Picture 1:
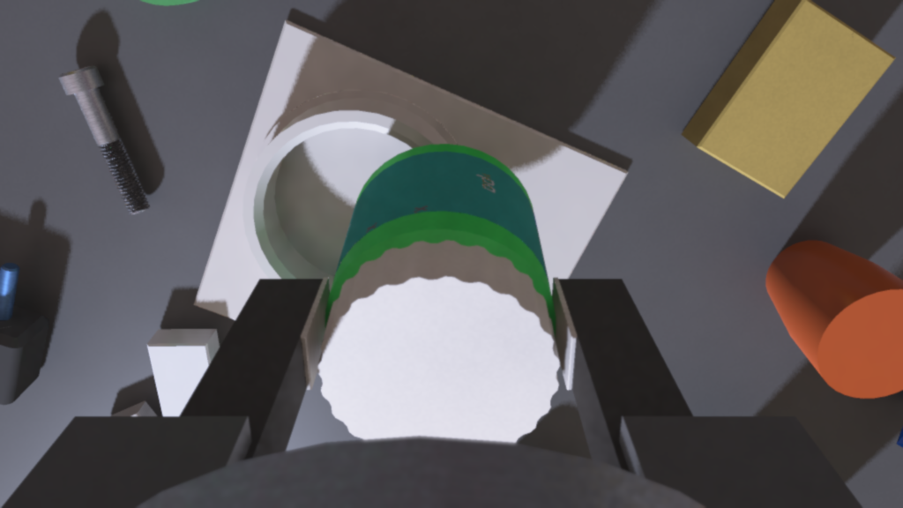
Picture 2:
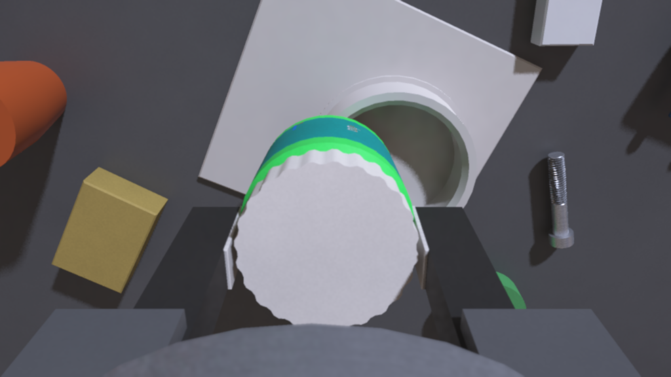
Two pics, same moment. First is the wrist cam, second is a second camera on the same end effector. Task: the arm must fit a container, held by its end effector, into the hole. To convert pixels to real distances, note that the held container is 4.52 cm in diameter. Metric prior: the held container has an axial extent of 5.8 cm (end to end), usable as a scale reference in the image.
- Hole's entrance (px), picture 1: (355, 222)
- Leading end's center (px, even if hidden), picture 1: (444, 225)
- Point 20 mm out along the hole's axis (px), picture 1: (344, 254)
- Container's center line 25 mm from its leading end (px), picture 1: (442, 279)
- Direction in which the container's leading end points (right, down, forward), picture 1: [0.01, -0.51, 0.86]
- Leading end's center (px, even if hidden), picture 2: (328, 179)
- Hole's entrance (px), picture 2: (393, 174)
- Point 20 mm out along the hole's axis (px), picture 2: (400, 198)
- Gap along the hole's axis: 3.6 mm
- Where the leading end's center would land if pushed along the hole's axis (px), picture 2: (328, 175)
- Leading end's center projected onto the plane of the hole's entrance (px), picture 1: (444, 220)
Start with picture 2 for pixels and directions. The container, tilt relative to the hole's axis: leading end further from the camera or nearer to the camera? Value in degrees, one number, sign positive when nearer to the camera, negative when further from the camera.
-6
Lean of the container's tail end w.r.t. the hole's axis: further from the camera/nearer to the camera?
Nearer
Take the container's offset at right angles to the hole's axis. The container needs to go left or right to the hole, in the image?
Right
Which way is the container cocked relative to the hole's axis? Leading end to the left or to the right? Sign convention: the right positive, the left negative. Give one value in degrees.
-1
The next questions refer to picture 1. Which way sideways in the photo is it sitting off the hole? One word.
right
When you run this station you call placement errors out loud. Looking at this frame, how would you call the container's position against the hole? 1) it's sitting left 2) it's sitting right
2
